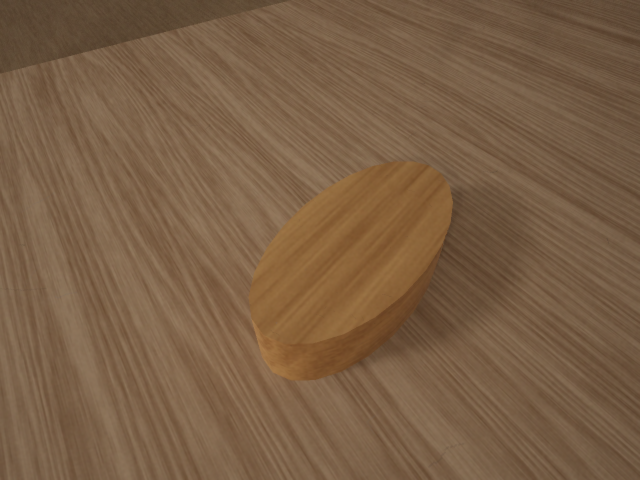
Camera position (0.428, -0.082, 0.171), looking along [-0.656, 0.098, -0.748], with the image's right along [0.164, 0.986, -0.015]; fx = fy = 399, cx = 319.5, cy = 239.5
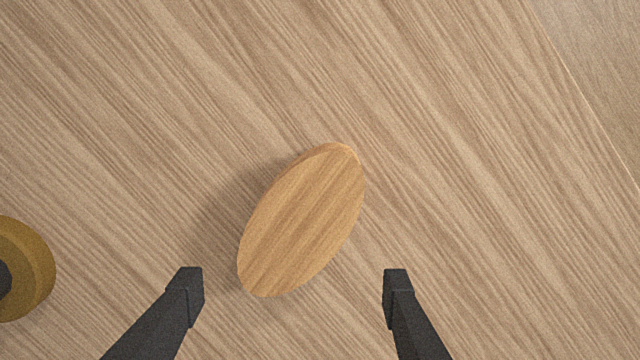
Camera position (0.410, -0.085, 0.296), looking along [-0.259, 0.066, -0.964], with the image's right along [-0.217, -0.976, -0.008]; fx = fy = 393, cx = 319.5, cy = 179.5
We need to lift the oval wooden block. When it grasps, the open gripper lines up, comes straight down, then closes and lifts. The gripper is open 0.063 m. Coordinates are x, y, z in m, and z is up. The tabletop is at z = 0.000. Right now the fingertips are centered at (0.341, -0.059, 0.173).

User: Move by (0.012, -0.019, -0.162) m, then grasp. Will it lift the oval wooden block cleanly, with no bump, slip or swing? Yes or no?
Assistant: No

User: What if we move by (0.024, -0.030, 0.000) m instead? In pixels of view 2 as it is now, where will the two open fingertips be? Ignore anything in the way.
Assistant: (269, 205) and (458, 207)

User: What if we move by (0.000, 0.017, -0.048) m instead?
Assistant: (199, 239) and (332, 240)

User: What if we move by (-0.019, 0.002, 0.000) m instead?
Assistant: (214, 331) and (386, 333)

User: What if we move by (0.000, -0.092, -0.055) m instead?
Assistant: (423, 187) and (557, 188)
